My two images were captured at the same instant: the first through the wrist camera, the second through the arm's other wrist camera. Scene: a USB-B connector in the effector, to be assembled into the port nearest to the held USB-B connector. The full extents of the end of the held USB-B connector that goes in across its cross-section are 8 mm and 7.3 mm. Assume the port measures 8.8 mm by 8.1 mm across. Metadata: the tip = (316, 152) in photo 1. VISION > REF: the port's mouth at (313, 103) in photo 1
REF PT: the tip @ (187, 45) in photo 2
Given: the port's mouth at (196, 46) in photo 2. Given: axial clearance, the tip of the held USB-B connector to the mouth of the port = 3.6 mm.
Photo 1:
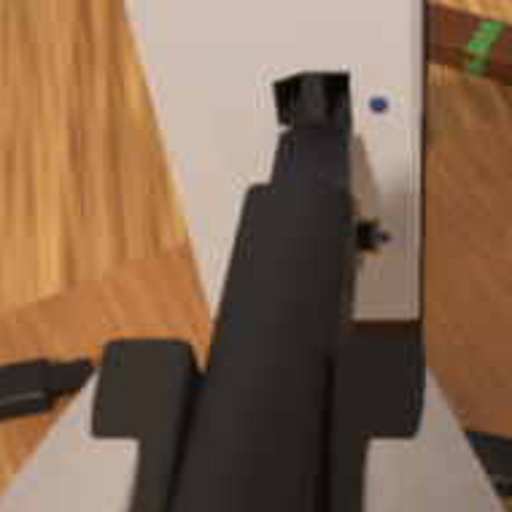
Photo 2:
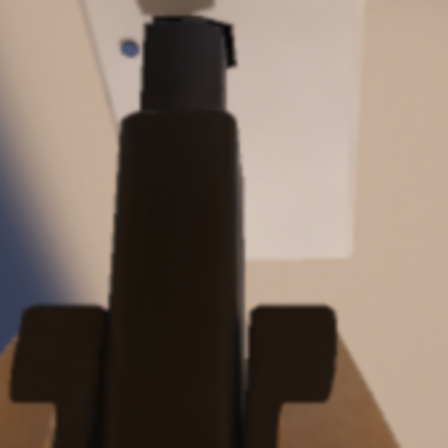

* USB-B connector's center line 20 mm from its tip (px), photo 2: (183, 225)
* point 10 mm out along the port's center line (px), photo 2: (190, 120)
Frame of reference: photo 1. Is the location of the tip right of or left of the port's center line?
right
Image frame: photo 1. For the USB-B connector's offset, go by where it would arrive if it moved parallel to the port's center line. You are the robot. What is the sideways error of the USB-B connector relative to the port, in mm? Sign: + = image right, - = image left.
+1 mm
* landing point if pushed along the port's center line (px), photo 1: (318, 129)
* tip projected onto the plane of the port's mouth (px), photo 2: (189, 20)
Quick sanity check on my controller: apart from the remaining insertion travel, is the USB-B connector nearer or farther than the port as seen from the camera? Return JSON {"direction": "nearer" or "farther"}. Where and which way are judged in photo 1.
{"direction": "farther"}
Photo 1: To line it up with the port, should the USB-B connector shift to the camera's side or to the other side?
the camera's side
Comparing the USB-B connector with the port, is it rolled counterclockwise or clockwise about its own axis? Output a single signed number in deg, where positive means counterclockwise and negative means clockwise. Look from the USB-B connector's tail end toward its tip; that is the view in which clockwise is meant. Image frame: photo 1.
-1
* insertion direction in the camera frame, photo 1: [0.01, -0.75, 0.66]
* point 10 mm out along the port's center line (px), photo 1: (306, 173)
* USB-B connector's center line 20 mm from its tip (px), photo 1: (293, 294)
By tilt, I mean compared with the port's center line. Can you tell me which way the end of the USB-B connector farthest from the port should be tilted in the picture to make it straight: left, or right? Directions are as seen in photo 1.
Right
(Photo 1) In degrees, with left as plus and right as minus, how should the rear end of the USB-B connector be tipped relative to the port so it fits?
-3°
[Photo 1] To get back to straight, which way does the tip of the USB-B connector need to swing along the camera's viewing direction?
Toward the camera
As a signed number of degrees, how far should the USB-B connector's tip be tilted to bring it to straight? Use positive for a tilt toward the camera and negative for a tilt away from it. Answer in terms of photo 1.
+6°
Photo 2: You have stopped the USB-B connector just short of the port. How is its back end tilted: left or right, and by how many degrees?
Right, 3°
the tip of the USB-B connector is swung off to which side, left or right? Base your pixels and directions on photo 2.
left
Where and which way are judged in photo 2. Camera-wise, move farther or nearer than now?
Farther
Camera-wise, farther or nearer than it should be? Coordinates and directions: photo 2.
Nearer
